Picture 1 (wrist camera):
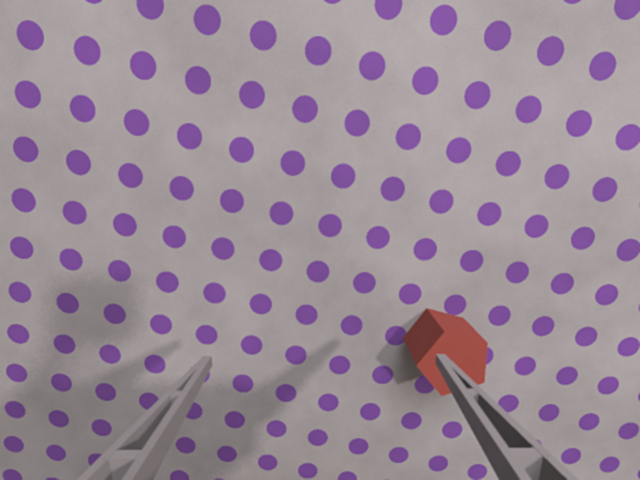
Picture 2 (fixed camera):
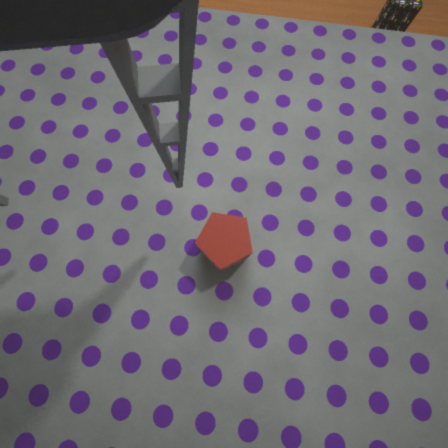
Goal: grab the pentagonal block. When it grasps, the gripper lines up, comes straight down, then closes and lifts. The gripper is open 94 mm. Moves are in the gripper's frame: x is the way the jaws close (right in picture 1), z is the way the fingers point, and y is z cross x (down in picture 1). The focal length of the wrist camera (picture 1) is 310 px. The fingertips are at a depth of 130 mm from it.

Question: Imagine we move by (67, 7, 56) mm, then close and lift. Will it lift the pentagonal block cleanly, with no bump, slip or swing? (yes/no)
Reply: no
